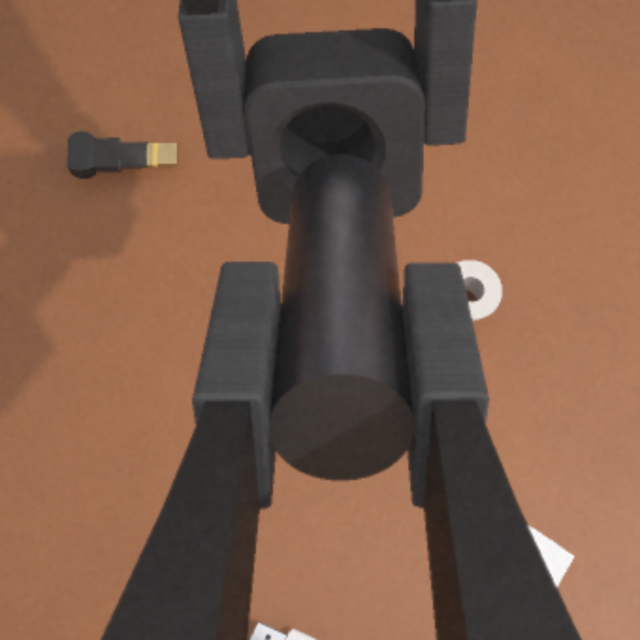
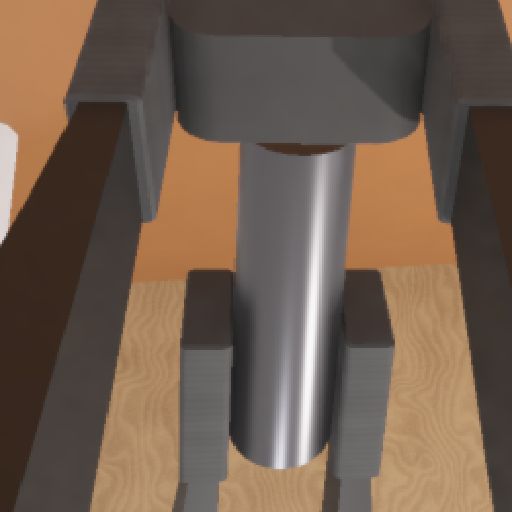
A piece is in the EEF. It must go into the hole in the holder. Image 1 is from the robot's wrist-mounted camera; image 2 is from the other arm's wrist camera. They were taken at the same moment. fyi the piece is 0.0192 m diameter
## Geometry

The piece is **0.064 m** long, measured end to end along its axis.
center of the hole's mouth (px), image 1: [328, 153]
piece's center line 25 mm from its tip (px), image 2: [291, 252]
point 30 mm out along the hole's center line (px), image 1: [335, 255]
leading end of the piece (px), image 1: [341, 200]
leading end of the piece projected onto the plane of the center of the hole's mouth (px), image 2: [300, 66]
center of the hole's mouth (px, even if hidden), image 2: [287, 76]

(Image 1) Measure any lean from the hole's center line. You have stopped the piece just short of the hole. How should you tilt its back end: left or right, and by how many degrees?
Right, 2°

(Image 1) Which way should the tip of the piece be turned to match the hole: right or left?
Left
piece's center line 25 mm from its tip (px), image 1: [341, 269]

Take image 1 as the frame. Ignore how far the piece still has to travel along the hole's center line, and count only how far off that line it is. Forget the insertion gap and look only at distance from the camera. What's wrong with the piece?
Too far from the camera.
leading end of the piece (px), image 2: [299, 124]
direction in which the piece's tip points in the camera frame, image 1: [-0.04, -0.60, 0.80]

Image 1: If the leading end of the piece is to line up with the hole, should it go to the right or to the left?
left

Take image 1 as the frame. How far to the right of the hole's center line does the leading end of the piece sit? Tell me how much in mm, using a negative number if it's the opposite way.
+1.9

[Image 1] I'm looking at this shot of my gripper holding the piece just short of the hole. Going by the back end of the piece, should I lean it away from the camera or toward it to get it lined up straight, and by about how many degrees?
Away from the camera, 11°

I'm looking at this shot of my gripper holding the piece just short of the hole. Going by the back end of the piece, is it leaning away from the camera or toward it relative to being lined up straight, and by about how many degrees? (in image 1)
Toward the camera, 11°
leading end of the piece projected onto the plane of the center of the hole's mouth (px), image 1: [338, 163]

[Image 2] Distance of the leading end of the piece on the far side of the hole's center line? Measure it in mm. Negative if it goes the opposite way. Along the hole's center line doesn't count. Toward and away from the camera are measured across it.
+2.7

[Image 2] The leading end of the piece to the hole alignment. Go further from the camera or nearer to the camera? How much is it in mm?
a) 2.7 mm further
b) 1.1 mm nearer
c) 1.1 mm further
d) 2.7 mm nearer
d
